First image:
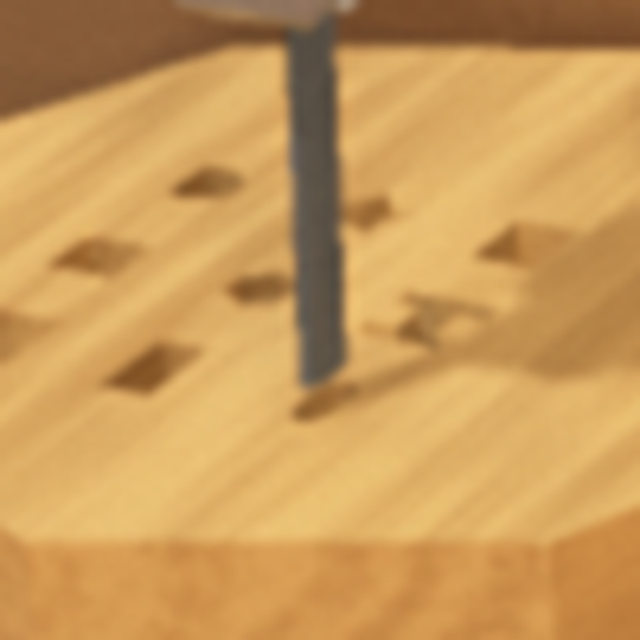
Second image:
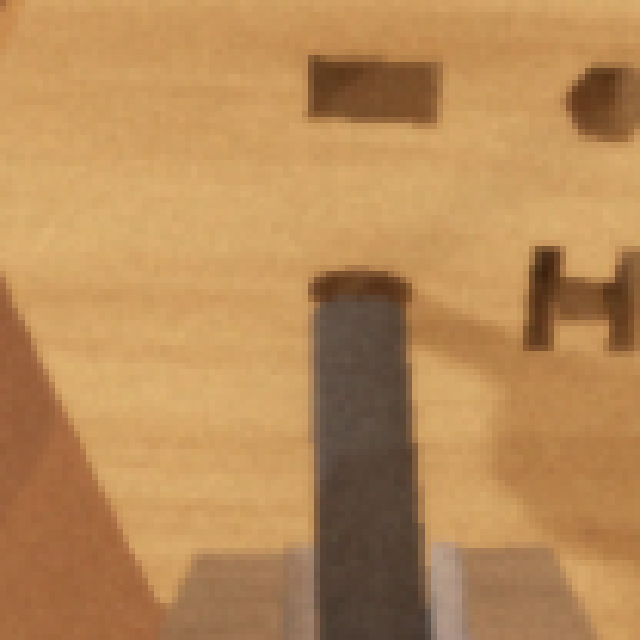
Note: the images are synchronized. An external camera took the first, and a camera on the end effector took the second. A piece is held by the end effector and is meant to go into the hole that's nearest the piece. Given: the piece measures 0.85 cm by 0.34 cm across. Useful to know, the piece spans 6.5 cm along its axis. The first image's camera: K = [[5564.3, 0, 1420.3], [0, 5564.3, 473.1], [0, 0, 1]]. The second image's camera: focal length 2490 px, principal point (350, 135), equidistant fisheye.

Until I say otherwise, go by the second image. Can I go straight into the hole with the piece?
Not yet. Tilt the piece's back end 2° nearer to the camera, pivoting on its leading end. Roll it 4° clockwise, as seen from its back end. Then guide it straight in.
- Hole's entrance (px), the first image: (324, 401)
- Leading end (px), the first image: (323, 371)
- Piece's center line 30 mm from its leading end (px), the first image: (312, 95)
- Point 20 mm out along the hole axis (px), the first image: (309, 220)
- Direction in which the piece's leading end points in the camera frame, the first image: [-0.06, 0.89, 0.46]
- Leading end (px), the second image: (358, 313)
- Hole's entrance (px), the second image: (360, 291)
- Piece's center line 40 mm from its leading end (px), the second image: (371, 595)
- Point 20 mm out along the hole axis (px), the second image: (364, 409)
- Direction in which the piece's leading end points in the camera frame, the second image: [-0.02, -0.47, 0.88]
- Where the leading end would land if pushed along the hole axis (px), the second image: (358, 294)
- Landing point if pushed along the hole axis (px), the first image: (325, 403)
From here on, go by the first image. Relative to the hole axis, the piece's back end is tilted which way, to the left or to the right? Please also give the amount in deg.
Right, 2°
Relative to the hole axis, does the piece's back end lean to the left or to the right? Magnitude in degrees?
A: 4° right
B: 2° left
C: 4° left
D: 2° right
D
